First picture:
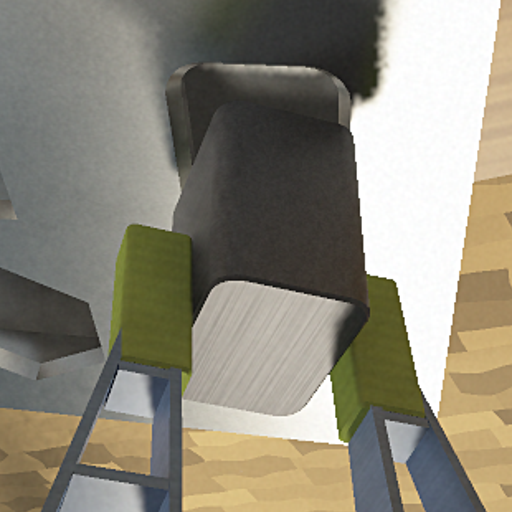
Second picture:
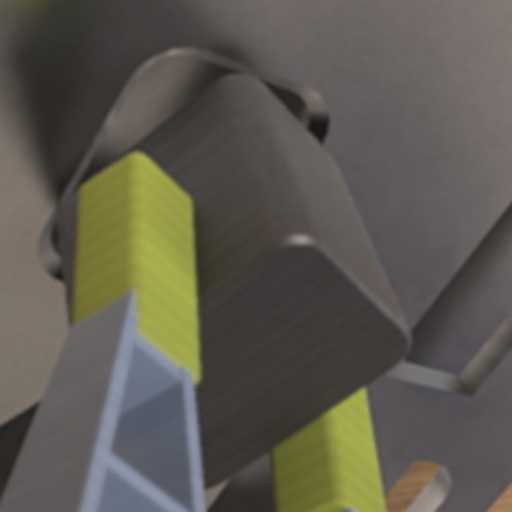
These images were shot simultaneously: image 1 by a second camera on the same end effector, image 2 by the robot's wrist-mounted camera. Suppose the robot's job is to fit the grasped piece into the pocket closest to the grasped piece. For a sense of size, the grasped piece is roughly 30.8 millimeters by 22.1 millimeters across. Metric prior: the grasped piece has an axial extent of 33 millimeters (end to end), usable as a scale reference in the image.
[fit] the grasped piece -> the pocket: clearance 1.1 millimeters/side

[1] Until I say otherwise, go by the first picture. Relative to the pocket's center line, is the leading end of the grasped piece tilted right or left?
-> Left
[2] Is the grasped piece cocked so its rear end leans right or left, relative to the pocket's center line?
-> Right
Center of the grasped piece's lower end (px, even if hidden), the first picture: (259, 178)
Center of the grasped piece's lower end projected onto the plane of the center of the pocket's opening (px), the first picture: (262, 162)
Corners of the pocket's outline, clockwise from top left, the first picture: (174, 70), (337, 77), (336, 226), (196, 217)
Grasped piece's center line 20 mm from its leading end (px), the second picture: (224, 294)
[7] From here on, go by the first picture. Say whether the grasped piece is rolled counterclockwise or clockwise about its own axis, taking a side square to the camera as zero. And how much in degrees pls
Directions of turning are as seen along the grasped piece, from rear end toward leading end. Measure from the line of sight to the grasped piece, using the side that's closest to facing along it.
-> Clockwise, 19°
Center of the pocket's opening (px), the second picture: (182, 188)
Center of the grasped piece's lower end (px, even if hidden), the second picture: (196, 193)
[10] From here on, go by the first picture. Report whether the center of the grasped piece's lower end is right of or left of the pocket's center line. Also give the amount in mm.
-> Right, 1 mm
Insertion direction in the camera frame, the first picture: [0.17, -0.75, 0.64]
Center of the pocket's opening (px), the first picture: (260, 153)
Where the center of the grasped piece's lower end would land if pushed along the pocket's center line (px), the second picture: (188, 176)
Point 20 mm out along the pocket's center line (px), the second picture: (228, 292)
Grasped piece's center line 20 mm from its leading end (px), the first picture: (259, 277)
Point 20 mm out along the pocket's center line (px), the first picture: (242, 249)
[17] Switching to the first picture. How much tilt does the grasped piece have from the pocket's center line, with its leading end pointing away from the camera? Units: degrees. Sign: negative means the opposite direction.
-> 1
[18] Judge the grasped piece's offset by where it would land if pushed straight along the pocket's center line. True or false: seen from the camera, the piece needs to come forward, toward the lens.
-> True
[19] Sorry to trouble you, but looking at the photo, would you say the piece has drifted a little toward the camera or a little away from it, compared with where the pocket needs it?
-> away
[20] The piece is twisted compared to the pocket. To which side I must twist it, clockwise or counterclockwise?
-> Counterclockwise
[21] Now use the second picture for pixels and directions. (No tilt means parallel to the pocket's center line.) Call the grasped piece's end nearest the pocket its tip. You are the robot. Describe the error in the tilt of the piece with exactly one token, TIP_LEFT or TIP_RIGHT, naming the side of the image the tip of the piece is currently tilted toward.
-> TIP_RIGHT
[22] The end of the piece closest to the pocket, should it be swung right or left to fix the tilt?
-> It should be swung left.
